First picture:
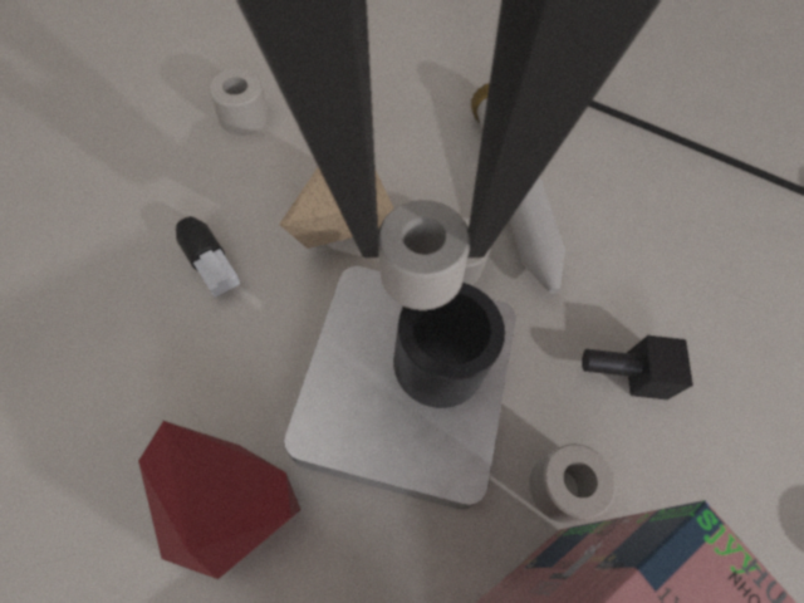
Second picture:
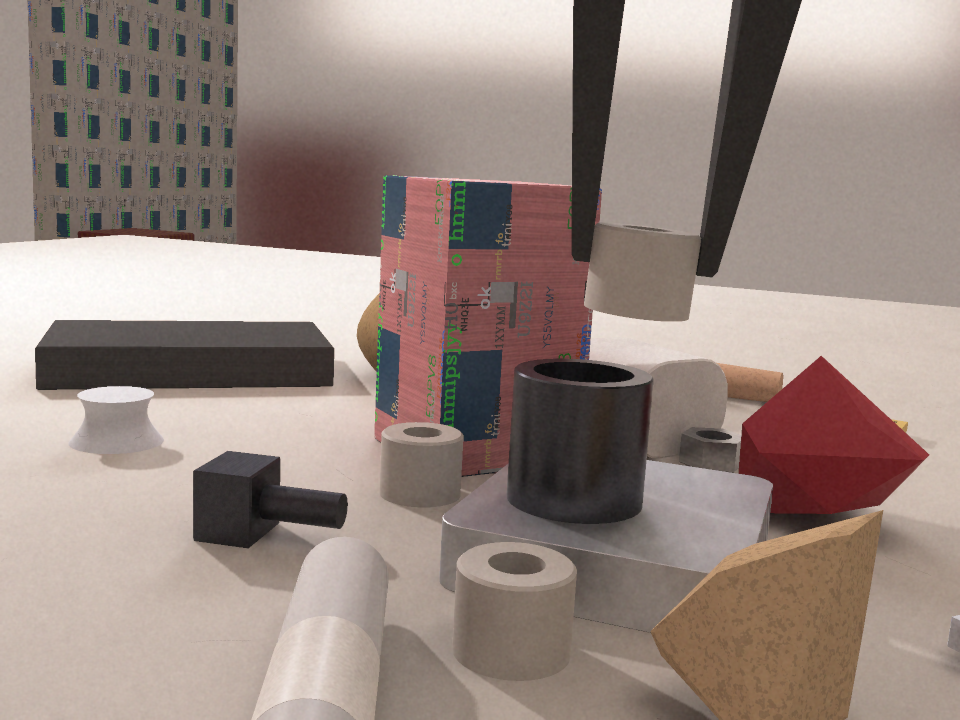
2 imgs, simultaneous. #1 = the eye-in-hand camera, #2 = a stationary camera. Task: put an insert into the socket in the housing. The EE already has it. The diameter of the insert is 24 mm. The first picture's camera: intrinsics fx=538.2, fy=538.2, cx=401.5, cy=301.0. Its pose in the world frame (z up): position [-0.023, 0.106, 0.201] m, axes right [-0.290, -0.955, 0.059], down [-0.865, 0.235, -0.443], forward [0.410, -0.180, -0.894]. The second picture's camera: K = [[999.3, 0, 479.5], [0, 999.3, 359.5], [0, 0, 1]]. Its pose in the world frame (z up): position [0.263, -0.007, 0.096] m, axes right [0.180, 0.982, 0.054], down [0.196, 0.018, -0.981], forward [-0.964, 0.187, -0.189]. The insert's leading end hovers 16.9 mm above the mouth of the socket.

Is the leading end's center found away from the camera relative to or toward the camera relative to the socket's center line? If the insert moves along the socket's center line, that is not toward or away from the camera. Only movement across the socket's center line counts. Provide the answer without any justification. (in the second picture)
toward
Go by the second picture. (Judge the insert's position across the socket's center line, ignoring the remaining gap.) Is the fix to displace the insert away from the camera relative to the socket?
Yes
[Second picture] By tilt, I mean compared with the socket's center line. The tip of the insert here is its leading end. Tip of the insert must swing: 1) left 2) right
2
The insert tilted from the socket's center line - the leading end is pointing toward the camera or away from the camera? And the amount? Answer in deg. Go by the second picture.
0°
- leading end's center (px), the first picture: (421, 272)
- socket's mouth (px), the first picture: (452, 327)
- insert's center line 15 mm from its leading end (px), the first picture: (423, 244)
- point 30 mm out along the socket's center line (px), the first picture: (468, 280)
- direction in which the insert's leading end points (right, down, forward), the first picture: [0.00, 0.45, 0.89]
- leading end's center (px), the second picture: (636, 311)
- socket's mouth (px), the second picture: (583, 371)
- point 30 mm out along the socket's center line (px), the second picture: (592, 247)
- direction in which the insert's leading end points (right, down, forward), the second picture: [-0.11, 0.97, 0.20]
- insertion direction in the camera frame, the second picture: [-0.05, 0.98, 0.19]
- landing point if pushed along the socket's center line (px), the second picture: (629, 383)
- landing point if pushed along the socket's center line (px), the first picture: (416, 298)
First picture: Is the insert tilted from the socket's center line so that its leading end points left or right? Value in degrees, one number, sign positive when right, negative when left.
3
